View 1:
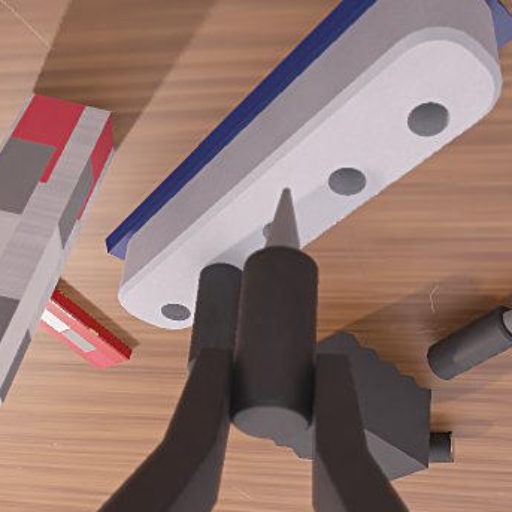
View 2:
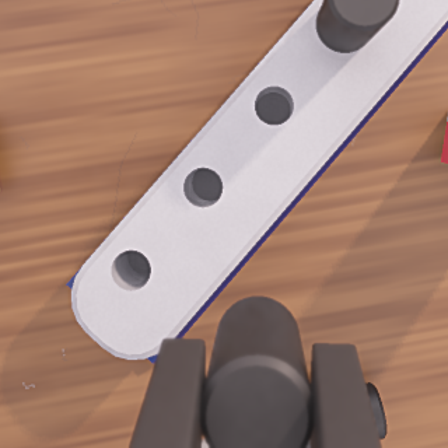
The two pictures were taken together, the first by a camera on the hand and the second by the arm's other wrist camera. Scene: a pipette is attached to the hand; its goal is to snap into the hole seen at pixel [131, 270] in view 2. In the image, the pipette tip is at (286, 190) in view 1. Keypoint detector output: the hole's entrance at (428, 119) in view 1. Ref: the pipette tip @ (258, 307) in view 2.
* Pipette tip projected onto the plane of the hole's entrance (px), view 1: (291, 105)
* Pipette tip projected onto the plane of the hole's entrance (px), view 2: (259, 281)
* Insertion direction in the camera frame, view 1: [0.02, -0.87, 0.49]
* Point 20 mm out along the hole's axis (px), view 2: (113, 287)
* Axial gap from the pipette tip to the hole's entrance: 0.0271 m
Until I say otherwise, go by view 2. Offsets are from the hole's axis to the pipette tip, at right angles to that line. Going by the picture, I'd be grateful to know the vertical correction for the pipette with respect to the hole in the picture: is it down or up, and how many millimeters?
Up, 2.8 mm
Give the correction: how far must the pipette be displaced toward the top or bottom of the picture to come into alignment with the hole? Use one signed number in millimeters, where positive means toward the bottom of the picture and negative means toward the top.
-2.8 mm
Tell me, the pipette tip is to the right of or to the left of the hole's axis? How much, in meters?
Right, 0.0328 m
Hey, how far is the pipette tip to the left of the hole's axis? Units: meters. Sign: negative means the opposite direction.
-0.0328
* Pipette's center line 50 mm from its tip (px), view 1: (272, 392)
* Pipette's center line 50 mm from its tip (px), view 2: (257, 398)
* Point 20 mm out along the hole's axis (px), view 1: (433, 181)
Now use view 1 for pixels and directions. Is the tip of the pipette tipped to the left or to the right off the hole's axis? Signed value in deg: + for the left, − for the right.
0
